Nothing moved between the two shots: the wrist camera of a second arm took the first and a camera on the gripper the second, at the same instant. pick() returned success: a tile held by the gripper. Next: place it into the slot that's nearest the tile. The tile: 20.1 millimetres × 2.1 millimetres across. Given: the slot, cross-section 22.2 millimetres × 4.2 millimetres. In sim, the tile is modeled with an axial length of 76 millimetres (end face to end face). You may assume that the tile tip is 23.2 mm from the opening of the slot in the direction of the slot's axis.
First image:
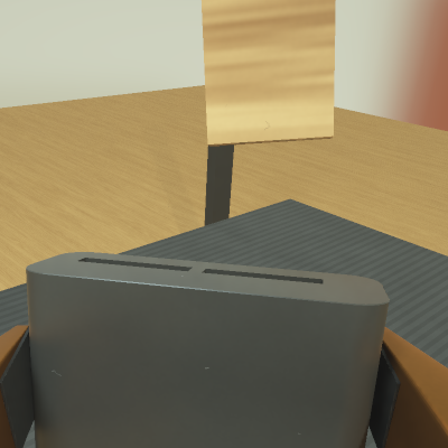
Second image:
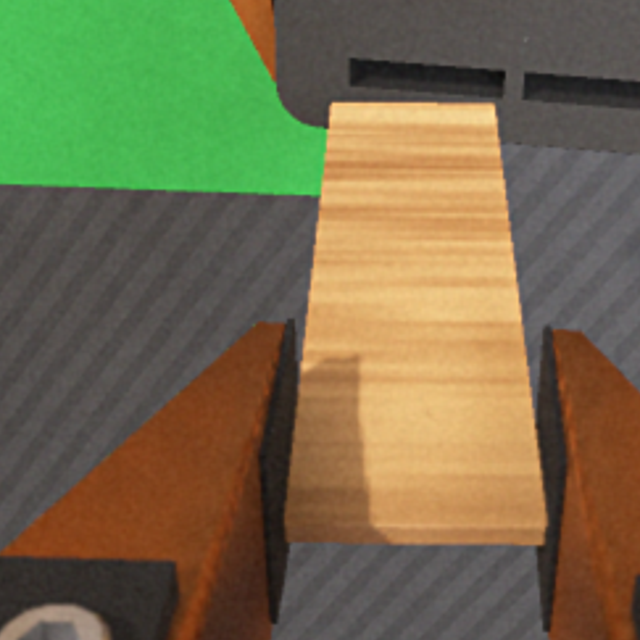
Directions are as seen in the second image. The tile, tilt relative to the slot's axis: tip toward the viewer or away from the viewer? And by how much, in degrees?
0°
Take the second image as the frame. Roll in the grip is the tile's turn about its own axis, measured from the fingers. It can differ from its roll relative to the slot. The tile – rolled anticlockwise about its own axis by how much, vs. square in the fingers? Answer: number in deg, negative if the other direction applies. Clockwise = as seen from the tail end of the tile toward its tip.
0
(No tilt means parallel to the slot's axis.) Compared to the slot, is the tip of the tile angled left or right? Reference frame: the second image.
Left.
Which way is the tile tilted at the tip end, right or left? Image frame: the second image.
Left
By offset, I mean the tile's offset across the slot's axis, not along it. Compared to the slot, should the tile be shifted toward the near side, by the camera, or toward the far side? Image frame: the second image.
Toward the far side, 5.1 mm.
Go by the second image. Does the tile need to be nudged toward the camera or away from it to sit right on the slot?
Away from it
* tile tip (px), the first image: [269, 142]
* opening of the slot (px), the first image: [262, 275]
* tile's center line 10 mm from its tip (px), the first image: [268, 75]
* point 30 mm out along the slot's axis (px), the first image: [277, 100]
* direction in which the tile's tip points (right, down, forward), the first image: [0.05, 0.96, 0.27]
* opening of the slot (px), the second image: [426, 78]
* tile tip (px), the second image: [412, 110]
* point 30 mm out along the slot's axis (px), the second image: [403, 172]
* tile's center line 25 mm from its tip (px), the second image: [413, 209]
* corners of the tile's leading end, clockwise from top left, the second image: [331, 101], [494, 103], [493, 119], [332, 117]
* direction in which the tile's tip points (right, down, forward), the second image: [0.00, -0.61, 0.79]
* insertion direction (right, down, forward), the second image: [0.10, -0.59, 0.80]
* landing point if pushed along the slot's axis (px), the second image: [429, 43]
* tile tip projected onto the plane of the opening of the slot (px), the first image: [257, 281]
